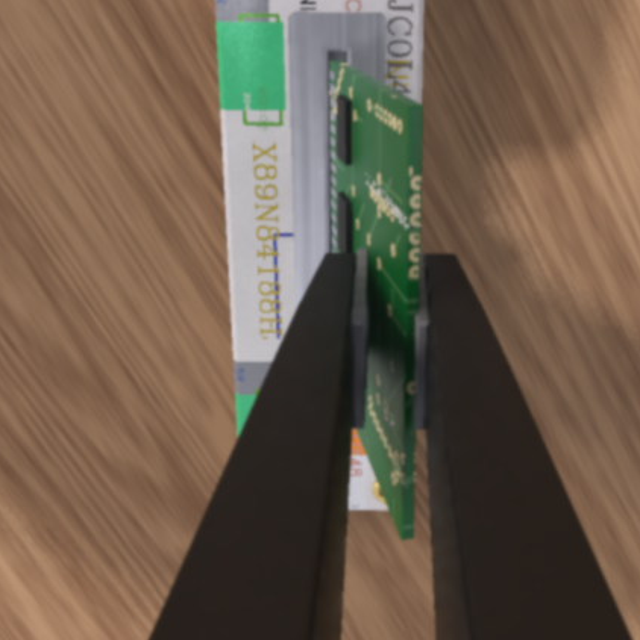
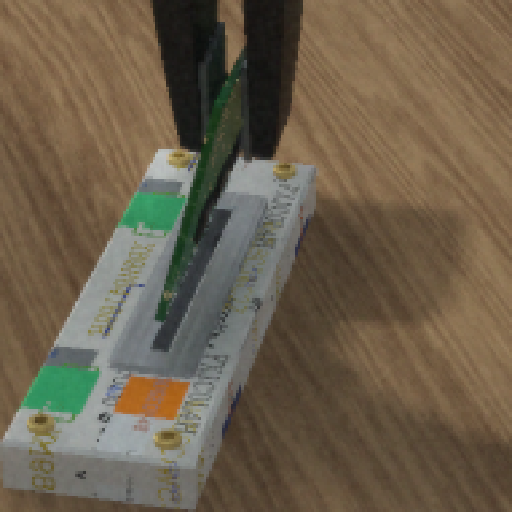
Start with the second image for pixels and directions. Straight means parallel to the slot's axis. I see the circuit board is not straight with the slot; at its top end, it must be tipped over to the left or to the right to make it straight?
It must be tipped to the left.
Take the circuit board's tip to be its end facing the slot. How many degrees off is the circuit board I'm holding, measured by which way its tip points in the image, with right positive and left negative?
-14°
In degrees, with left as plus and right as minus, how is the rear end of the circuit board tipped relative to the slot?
-14°
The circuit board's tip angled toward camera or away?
away
